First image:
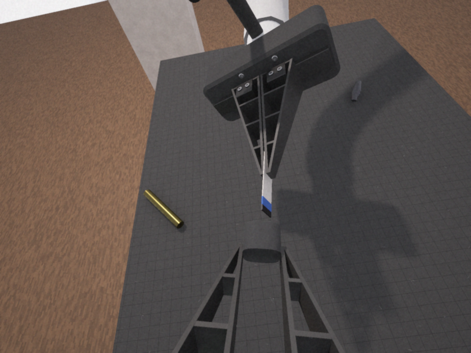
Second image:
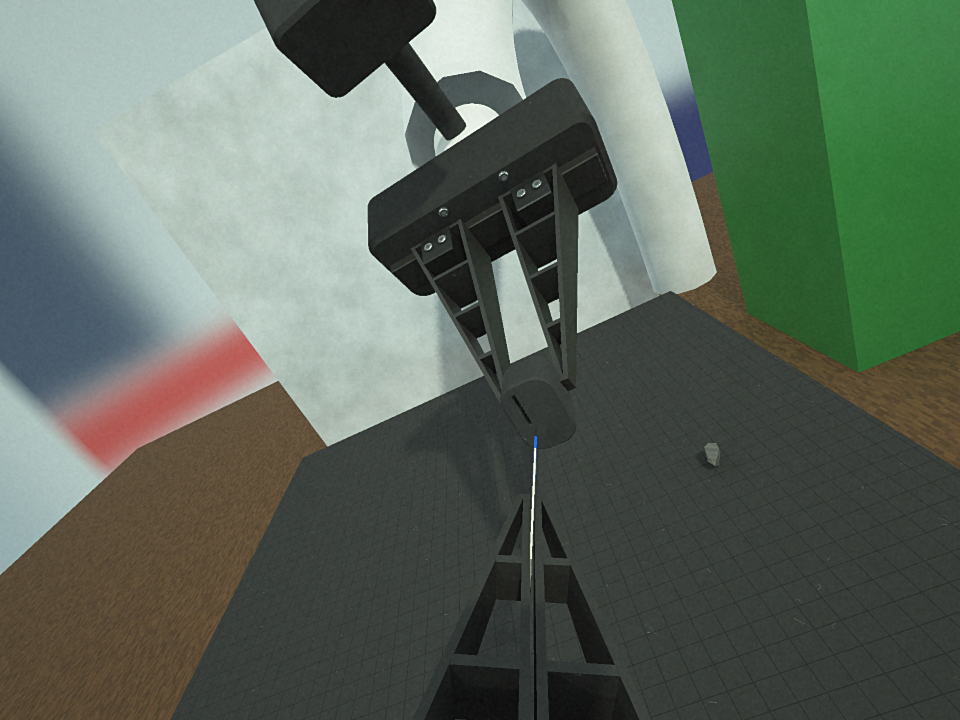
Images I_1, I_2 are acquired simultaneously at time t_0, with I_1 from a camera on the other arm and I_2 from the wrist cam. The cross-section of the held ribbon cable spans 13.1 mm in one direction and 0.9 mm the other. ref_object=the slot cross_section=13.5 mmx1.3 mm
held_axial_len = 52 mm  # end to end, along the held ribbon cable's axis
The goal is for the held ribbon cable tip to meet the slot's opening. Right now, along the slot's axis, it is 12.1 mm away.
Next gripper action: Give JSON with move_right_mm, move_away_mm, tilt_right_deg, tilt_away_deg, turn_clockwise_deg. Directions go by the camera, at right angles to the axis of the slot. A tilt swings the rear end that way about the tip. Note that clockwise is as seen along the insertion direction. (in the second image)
{"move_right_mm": -5.2, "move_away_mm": -5.4, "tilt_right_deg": 1, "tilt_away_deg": 0, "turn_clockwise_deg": -29}

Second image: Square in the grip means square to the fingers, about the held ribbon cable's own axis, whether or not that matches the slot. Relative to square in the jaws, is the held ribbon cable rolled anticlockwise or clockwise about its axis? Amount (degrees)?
0°
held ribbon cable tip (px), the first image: (266, 213)
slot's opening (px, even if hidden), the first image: (269, 227)
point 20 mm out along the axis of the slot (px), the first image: (269, 197)
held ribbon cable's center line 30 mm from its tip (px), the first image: (267, 175)
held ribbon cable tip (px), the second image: (535, 444)
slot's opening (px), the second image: (521, 410)
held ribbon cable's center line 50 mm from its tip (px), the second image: (530, 570)
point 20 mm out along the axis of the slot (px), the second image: (519, 445)
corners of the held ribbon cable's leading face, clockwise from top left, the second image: (534, 428), (537, 428), (536, 459), (533, 459)
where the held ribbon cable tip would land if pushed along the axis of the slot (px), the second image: (535, 423)
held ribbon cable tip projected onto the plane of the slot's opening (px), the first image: (266, 231)
